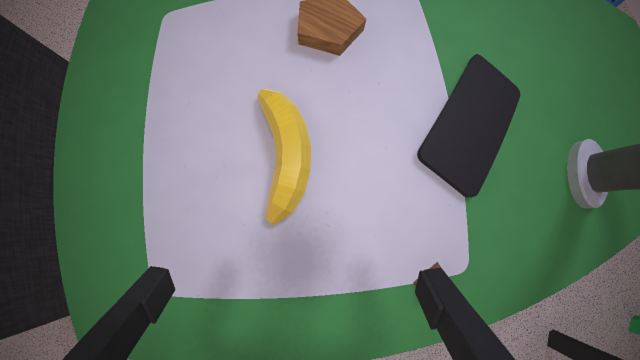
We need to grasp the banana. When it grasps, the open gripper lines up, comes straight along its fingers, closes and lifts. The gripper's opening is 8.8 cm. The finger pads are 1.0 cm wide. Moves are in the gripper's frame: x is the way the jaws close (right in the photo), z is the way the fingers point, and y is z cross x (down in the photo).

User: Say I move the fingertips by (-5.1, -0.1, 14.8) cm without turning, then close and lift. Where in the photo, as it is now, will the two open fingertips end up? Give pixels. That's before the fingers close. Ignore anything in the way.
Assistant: (199, 168) and (296, 166)

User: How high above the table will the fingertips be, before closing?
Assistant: 1.0 cm

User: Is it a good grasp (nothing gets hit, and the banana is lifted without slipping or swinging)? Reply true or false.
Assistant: false
